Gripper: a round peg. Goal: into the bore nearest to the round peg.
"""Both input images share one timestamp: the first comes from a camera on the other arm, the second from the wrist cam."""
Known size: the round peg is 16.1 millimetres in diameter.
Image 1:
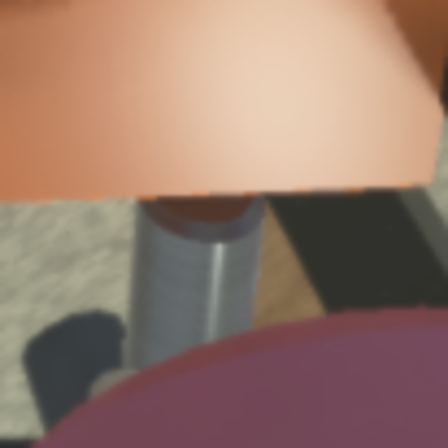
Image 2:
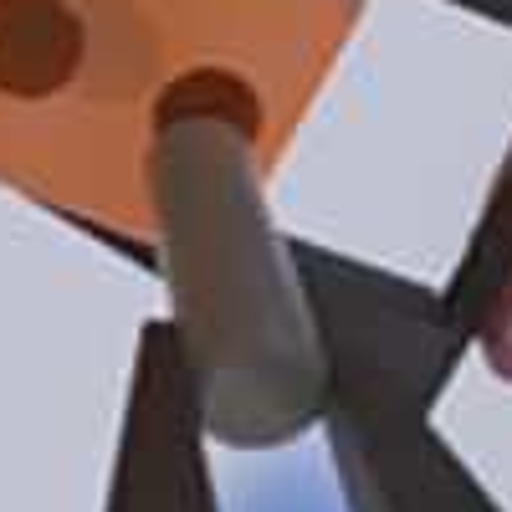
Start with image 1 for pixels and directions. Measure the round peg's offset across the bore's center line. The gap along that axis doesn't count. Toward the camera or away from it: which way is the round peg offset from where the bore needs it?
Away
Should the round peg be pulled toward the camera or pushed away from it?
pulled
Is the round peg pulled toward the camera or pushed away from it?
pushed
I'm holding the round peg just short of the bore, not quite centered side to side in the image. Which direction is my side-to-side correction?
Leftward.
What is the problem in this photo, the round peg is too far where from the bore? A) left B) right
B
